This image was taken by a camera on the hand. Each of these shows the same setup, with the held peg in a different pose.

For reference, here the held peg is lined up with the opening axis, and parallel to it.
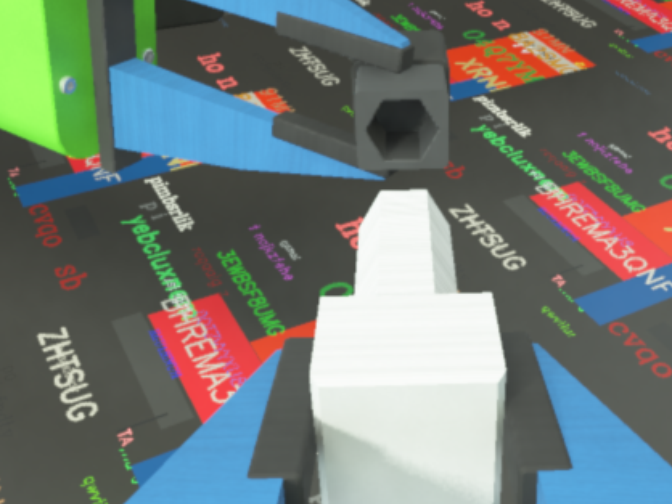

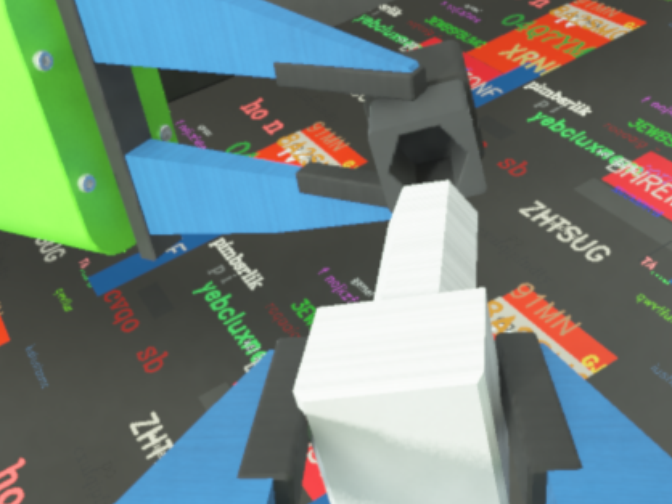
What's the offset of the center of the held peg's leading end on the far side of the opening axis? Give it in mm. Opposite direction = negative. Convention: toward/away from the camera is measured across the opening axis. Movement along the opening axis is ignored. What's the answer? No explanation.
0.0
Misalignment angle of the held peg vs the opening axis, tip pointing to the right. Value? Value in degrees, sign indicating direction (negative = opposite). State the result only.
+5
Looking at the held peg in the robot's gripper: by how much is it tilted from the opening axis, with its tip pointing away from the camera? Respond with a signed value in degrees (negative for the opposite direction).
-2
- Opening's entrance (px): [428, 163]
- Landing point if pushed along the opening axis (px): [428, 163]
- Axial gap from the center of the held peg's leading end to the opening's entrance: 25.7 mm

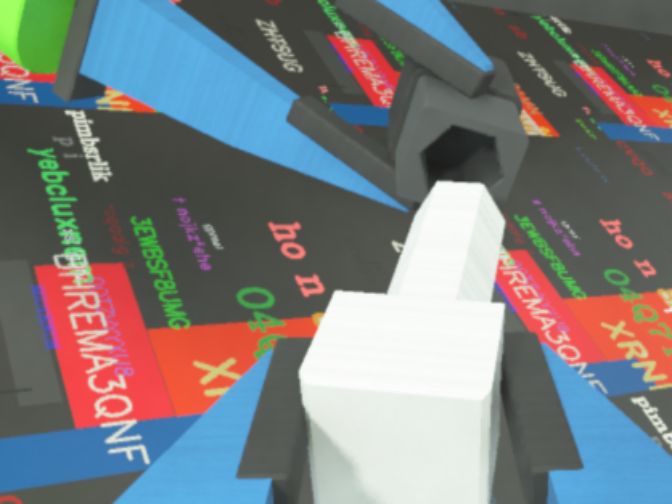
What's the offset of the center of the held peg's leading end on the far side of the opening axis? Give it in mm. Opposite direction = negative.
+4.5
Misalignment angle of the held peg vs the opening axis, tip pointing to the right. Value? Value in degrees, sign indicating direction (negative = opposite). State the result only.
+11
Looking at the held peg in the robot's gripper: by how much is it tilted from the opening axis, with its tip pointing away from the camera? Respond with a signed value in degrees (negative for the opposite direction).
-1
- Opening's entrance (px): [461, 166]
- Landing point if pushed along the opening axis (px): [456, 189]
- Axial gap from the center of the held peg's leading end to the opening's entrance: 12.5 mm

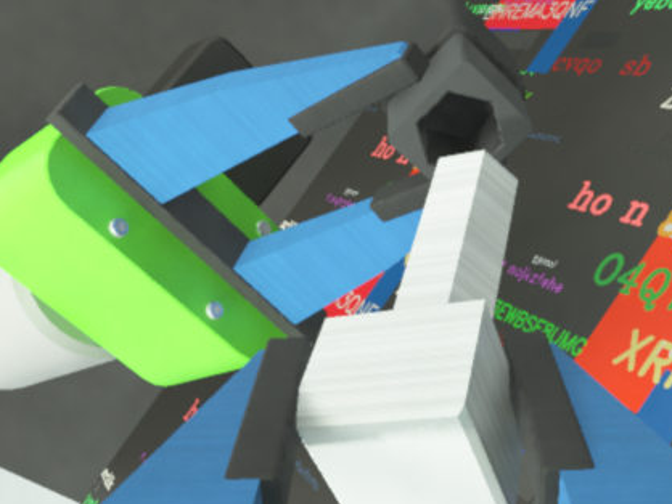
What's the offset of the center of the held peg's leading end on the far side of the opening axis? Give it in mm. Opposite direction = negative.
+4.5
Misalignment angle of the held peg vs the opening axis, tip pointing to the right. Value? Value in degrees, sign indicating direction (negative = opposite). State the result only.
+14
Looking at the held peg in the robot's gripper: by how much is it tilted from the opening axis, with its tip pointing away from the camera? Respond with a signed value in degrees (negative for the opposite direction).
-9
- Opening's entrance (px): [460, 133]
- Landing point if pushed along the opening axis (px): [467, 155]
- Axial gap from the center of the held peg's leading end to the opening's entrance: 14.3 mm

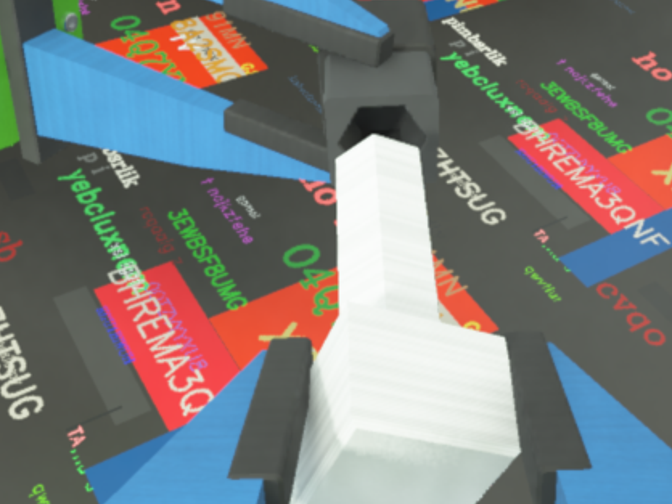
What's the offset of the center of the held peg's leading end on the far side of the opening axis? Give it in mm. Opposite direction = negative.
-3.2
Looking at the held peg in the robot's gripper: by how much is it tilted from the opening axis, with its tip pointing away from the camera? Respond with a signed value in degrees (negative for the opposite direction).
-9
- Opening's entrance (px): [383, 142]
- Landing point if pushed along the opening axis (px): [376, 127]
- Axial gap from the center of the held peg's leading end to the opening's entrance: 16.0 mm

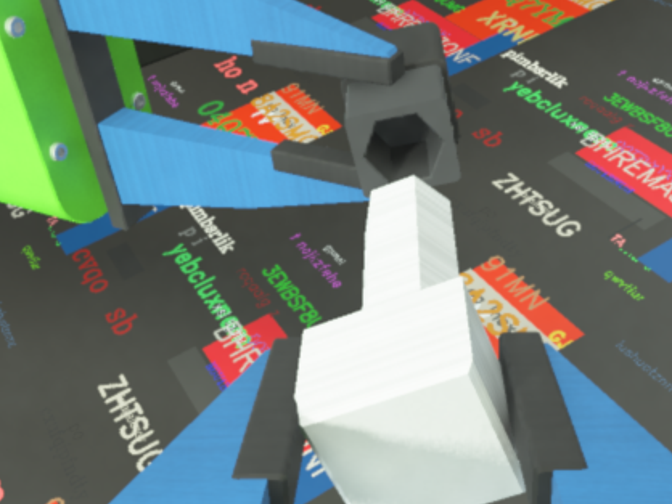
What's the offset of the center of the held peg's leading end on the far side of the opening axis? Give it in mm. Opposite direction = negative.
-0.1
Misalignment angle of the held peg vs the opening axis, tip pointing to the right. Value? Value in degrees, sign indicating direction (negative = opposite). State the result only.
+1
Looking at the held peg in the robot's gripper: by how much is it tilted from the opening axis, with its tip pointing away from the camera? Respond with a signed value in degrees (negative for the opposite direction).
0
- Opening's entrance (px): [403, 150]
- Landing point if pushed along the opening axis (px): [403, 149]
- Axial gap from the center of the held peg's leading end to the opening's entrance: 28.3 mm
